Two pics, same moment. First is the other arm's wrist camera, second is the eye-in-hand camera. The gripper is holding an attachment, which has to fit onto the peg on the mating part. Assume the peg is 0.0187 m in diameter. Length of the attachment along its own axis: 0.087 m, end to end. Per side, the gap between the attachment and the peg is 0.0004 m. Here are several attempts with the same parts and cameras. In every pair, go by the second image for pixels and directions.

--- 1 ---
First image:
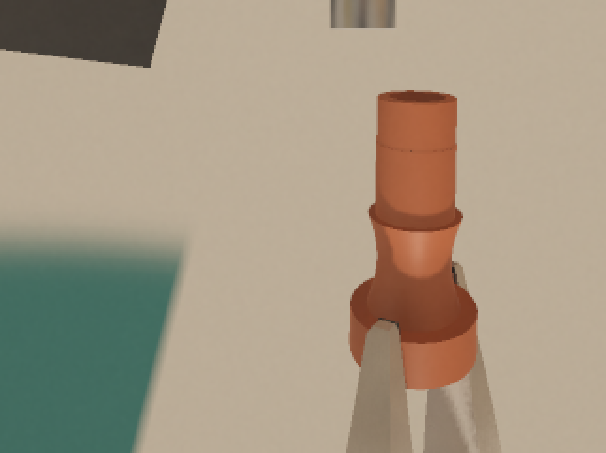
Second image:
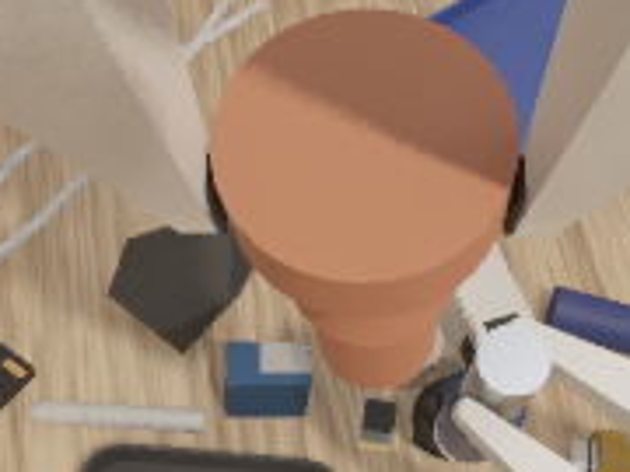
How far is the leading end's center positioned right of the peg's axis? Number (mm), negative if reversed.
-33.2

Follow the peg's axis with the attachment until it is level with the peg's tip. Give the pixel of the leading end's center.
[375, 358]

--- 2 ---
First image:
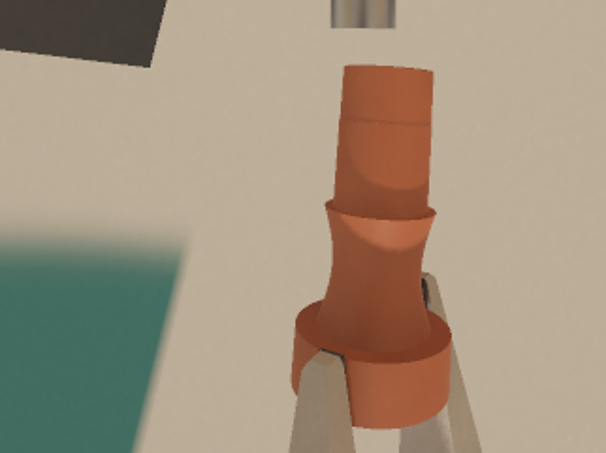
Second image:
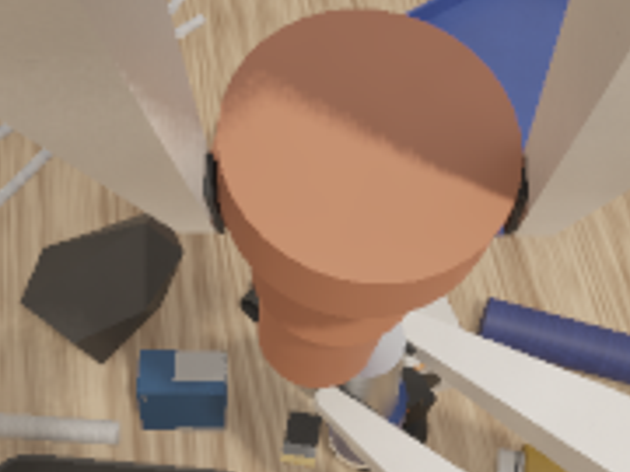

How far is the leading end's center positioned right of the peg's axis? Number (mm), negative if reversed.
-11.4

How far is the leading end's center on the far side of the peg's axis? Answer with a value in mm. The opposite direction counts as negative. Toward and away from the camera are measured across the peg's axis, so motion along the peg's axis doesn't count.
-1.2

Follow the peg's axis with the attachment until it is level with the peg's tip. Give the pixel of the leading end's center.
[319, 347]

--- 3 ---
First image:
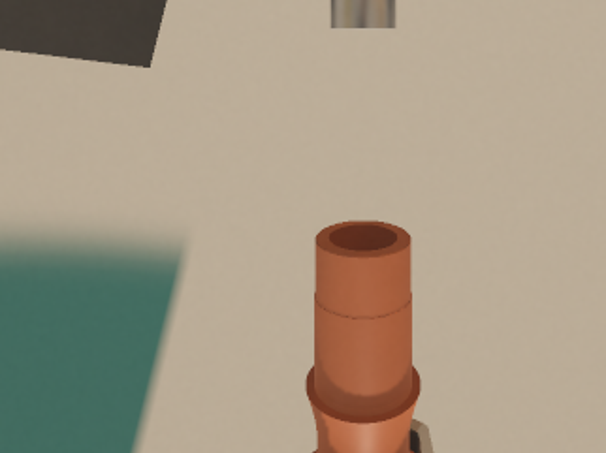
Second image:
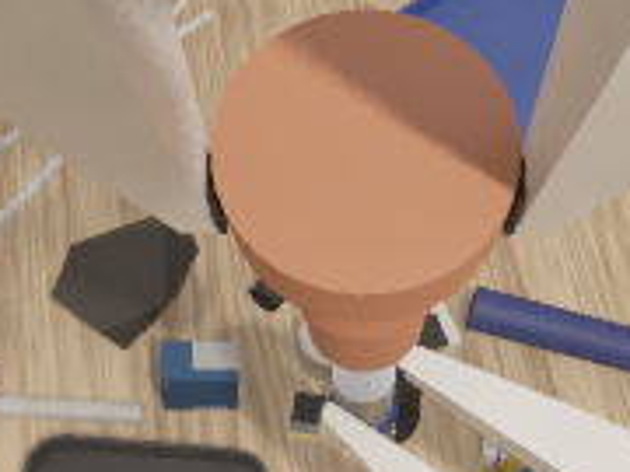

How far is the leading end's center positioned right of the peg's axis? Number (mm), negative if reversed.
0.0

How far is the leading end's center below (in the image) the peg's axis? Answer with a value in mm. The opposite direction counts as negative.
0.0

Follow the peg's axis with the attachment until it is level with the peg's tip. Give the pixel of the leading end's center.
[364, 371]

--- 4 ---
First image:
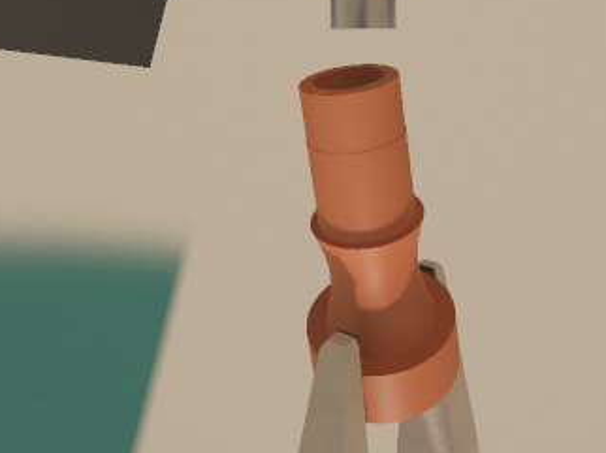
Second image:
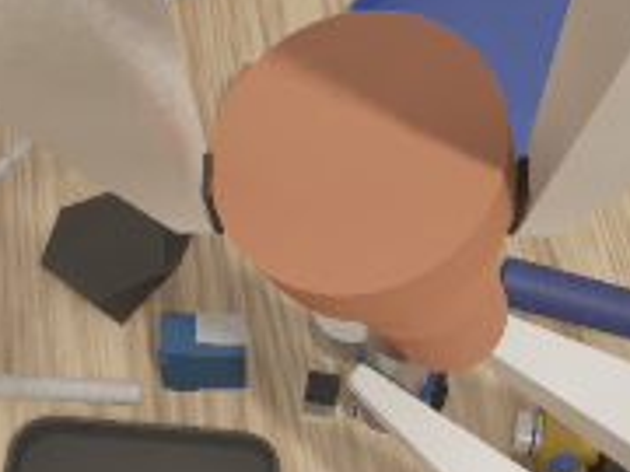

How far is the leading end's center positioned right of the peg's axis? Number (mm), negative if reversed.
9.5

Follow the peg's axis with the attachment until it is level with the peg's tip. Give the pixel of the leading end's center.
[443, 329]
